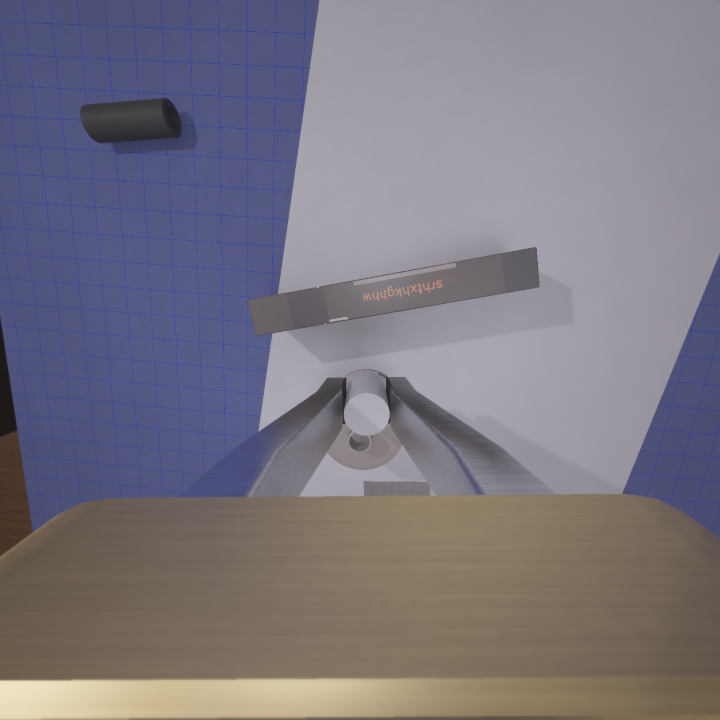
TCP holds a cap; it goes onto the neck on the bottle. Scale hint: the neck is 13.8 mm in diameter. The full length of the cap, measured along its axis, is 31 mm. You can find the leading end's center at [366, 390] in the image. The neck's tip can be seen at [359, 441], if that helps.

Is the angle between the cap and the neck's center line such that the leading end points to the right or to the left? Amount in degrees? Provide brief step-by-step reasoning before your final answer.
Leading end at [366, 390]
30 mm back along its center line: [366, 413]
If it were straight, that would be at [361, 411]
The difference has a component of 5.2 px to the right
At about 2.37 px/mm, that's 5.2 / 2.37 = 2.2 mm
Its tail end leans asin(2.2 / 30) = 4° that way, so its leading end points to the left
Answer: left, 4 degrees
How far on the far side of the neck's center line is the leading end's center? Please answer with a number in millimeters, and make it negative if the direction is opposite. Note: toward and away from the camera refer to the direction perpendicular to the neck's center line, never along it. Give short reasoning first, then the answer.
Leading end at [366, 390], neck at [359, 441]
Gap along the axis ≈ 10.0 mm
Pushed straight on, it lands at [367, 384]
Its miss has a component of 57.8 px nearer to the camera
Scale that way ≈ 1.75 px/mm
Offset = 57.8 / 1.75 = 33.0 mm
Answer: -33.0
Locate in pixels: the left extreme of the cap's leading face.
[347, 386]
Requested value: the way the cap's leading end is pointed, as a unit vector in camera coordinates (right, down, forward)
[0.00, -0.25, 0.97]
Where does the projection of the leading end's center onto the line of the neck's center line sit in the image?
[357, 450]
